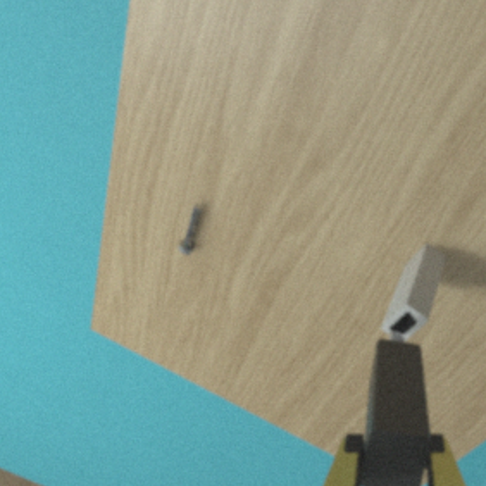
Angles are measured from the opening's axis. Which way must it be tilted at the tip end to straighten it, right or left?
right

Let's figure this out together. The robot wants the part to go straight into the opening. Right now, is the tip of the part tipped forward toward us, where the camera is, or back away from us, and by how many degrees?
Back away from us, 19.6 degrees.

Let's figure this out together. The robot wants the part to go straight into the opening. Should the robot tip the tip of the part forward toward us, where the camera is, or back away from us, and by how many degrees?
Forward toward us, 19.6 degrees.

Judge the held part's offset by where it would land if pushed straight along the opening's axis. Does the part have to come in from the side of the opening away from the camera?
Yes

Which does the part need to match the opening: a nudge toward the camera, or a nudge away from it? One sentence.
It needs a nudge toward the camera.

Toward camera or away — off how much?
2.0 mm away from the camera.

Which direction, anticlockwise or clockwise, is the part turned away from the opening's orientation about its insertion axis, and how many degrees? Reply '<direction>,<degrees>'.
anticlockwise,27.2

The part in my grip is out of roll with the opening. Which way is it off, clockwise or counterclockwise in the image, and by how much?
Counterclockwise, by 27.2°.

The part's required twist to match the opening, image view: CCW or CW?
CW
